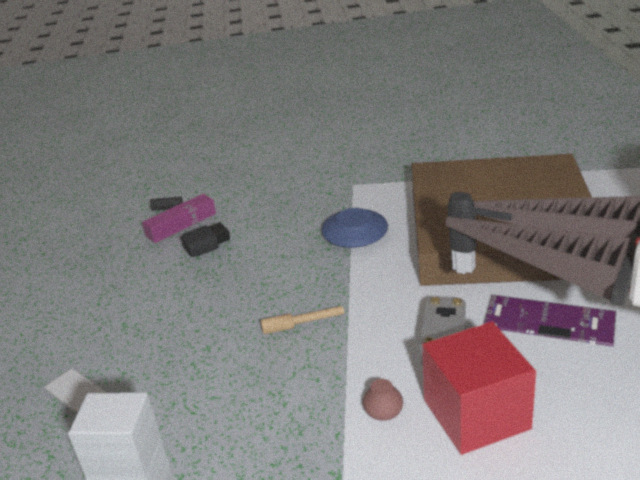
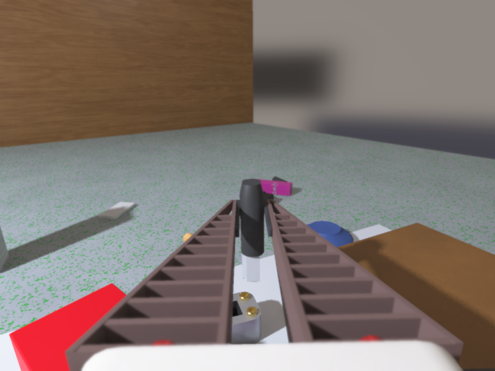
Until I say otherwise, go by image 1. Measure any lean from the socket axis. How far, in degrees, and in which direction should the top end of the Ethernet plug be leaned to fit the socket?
3° to the right
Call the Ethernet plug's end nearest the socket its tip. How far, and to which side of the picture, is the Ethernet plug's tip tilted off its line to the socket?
3° to the right
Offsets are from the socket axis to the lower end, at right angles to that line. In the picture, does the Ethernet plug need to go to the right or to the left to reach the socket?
It needs to go to the left.
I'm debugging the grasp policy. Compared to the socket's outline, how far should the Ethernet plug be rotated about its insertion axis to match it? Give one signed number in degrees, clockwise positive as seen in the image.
-17°
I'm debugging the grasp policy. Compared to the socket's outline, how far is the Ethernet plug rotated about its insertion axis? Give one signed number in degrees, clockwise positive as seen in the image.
17°
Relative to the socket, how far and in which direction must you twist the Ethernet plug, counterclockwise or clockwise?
Twist it 17° counterclockwise.
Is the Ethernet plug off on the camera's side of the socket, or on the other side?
the other side
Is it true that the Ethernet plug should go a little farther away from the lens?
No
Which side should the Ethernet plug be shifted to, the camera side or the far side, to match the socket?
The camera side, 7.4 mm.
